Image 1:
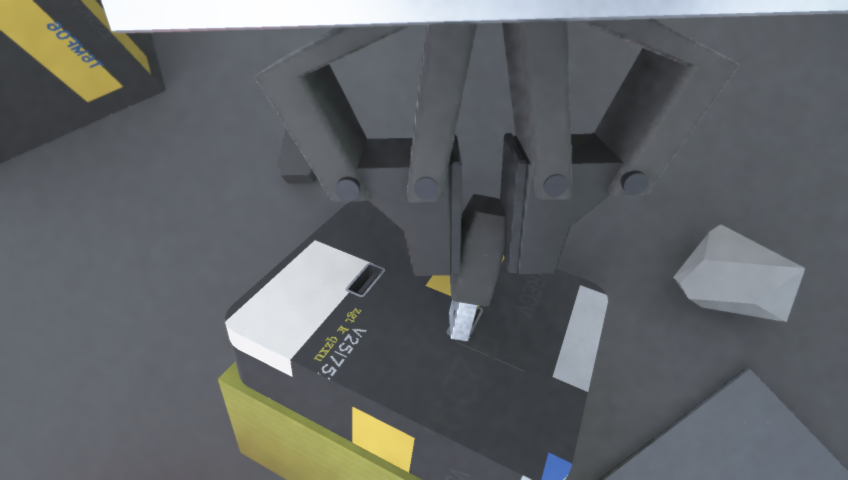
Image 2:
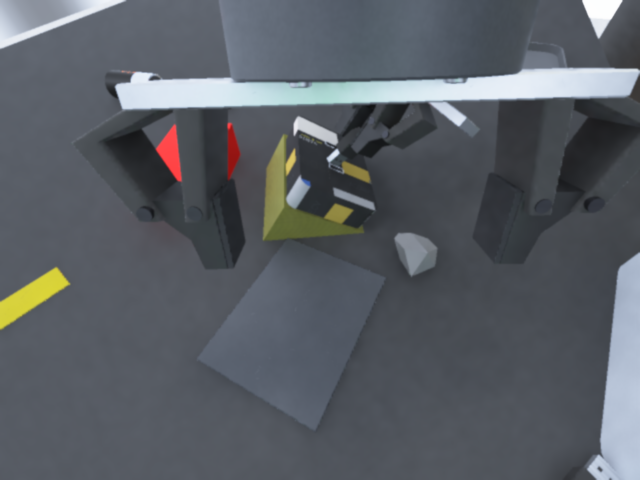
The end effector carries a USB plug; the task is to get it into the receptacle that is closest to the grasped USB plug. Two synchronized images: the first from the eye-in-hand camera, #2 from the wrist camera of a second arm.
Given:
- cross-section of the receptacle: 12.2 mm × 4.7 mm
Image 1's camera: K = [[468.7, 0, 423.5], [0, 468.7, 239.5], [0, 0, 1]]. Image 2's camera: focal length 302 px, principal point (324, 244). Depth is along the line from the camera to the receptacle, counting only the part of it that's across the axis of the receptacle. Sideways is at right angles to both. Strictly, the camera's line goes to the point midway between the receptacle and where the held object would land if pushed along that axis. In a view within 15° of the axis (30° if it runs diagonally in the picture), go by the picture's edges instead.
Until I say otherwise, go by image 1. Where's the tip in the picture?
(458, 326)

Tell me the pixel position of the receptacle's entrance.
(465, 320)

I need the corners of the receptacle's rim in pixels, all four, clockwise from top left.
(465, 303), (481, 309), (465, 340), (448, 332)

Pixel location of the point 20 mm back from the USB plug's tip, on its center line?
(475, 258)

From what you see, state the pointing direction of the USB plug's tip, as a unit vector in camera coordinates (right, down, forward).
[-0.18, 0.89, 0.41]

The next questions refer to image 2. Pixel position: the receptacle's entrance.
(336, 168)

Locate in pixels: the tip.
(332, 162)

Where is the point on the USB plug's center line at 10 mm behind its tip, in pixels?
(341, 154)

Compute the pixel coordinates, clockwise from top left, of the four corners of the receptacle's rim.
(329, 163), (342, 169), (343, 172), (329, 167)

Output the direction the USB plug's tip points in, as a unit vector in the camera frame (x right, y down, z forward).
[-0.70, 0.51, 0.51]

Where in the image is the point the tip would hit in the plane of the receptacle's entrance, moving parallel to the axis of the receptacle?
(330, 165)

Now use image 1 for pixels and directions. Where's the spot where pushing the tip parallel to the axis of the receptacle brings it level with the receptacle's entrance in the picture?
(456, 333)

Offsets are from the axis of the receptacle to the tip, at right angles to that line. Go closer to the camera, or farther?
Farther.

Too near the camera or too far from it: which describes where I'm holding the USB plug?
Too near the camera.

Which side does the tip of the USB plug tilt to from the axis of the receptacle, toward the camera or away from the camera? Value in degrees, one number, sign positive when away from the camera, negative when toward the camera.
-15

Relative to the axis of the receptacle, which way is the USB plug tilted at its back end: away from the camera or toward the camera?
Away

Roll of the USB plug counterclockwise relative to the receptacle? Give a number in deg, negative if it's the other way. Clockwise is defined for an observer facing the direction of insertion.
+22

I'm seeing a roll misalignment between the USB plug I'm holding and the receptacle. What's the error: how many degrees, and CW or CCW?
22° CCW

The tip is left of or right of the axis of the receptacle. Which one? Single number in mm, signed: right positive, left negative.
-2

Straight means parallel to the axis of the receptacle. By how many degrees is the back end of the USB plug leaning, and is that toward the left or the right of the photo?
2°, toward the right.
